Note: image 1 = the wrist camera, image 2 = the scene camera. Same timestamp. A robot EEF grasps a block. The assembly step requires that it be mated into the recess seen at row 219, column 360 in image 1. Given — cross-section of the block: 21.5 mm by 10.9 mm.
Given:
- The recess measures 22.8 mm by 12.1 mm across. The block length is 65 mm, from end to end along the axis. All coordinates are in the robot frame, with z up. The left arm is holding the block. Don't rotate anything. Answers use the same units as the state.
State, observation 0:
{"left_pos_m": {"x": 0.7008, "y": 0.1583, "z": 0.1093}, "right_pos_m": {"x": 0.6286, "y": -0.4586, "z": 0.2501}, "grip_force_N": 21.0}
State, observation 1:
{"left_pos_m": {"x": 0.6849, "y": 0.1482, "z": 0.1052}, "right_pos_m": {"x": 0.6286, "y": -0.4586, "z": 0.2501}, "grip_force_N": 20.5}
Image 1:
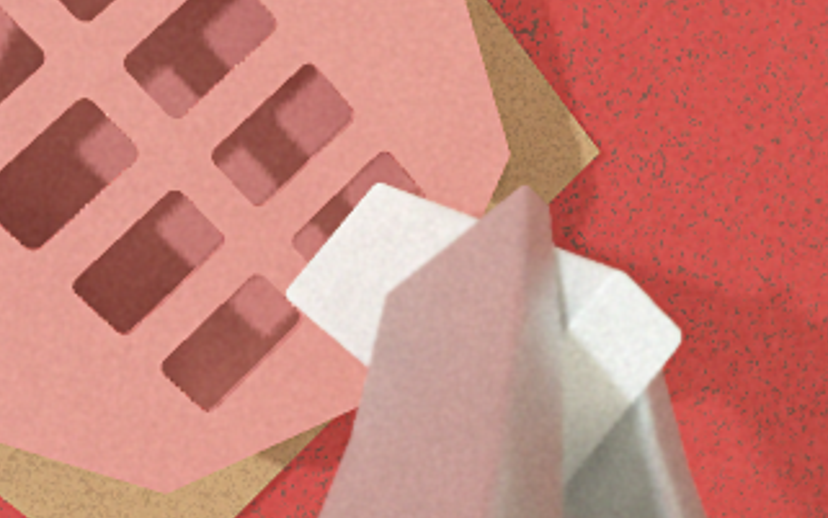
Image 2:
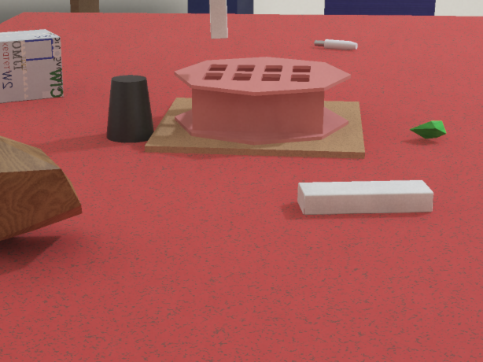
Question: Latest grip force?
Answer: 20.5 N
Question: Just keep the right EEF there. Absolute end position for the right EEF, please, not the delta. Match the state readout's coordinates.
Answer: {"x": 0.6286, "y": -0.4586, "z": 0.2501}
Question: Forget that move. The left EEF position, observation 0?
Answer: {"x": 0.7008, "y": 0.1583, "z": 0.1093}
